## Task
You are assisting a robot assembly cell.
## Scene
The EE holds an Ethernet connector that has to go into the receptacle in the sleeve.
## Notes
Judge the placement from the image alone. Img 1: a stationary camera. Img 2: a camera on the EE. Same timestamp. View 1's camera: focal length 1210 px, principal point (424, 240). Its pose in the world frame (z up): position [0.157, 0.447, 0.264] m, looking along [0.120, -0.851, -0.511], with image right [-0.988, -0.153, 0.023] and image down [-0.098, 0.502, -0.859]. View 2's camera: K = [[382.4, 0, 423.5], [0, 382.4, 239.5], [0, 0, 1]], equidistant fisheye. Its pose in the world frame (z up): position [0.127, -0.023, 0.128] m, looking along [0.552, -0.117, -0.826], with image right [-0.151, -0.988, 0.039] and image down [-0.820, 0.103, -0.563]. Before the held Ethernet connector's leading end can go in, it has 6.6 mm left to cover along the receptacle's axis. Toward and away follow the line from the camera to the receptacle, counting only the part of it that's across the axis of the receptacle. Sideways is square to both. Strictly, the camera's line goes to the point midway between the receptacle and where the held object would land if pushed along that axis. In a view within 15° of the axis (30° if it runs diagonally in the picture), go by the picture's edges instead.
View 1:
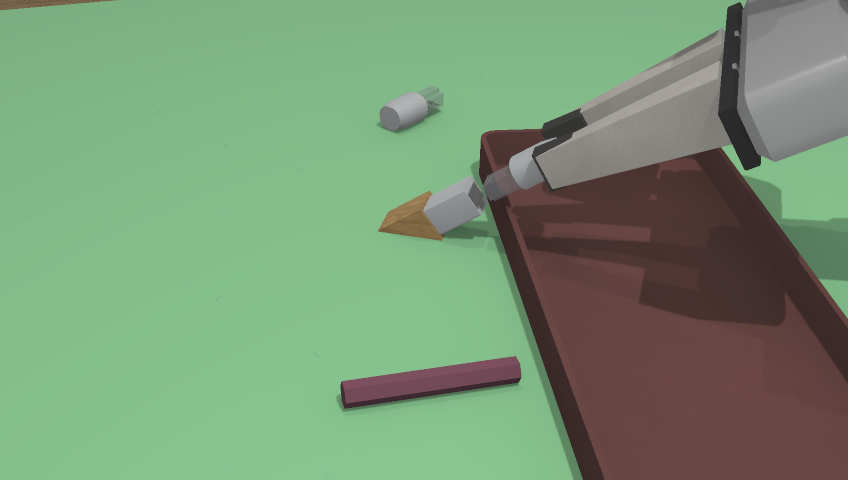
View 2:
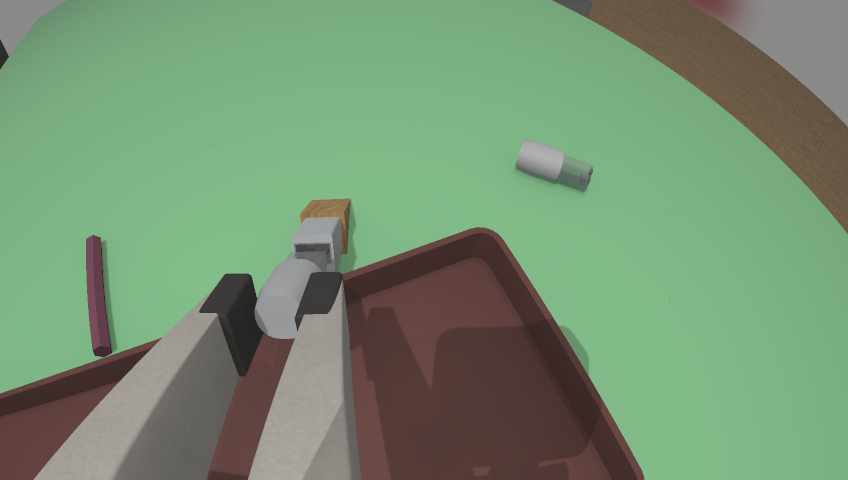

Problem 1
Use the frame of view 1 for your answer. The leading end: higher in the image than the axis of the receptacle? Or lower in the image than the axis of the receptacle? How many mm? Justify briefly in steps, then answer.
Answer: Leading end at (488, 188), receptacle at (475, 195)
Gap along the axis ≈ 6.6 mm
Pushed straight in, it lands at (475, 195)
Its miss has a component of 0.3 px toward the top of the picture
Scale that way ≈ 2.37 px/mm
Offset = 0.3 / 2.37 = 0.1 mm
Answer: Higher, 0.1 mm
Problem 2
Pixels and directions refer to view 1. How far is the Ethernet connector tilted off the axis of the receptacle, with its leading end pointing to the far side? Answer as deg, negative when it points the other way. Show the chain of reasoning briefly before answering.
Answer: If it were straight, the Ethernet connector would be seen about 67° from end-on
It's seen about 67° from end-on
Its back end leans 67 - 67 = 0°
Answer: 0
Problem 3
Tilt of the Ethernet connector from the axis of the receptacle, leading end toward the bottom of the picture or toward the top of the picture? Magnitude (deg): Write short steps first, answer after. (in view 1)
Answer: Leading end at (488, 188)
20 mm back along its center line: (528, 168)
If it were straight, that would be at (528, 168)
The difference has a component of 0.0 px toward the top of the picture
At about 2.43 px/mm, that's 0.0 / 2.43 = 0.0 mm
Its back end leans asin(0.0 / 20) = 0° that way
Answer: 0 degrees
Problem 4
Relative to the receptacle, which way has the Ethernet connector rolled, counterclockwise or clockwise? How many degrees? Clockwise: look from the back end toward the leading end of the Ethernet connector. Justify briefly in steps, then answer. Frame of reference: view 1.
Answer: Across its leading end, its midline runs from (482, 180) to (494, 196)
Matched to the receptacle, that would run from (482, 180) to (494, 196)
So it's rolled about 0°
Answer: 0 degrees
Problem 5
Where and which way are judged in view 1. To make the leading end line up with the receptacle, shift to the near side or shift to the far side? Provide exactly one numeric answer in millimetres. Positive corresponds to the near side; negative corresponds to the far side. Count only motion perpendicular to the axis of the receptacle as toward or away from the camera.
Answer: -0.1
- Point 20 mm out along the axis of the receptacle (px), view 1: (515, 175)
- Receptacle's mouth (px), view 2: (313, 253)
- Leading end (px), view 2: (309, 260)
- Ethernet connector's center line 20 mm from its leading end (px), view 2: (295, 288)
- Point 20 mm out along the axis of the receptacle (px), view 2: (300, 278)
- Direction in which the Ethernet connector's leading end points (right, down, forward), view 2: [-0.07, -0.33, 0.94]
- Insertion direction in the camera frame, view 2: [-0.07, -0.33, 0.94]
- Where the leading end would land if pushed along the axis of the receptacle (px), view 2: (313, 253)
